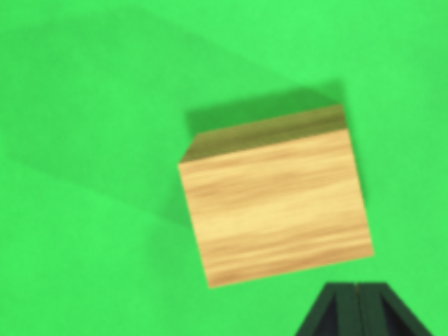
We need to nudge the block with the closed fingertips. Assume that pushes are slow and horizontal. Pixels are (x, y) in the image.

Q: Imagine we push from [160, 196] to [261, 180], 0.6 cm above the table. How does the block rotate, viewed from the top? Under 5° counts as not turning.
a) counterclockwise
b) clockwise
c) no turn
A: c
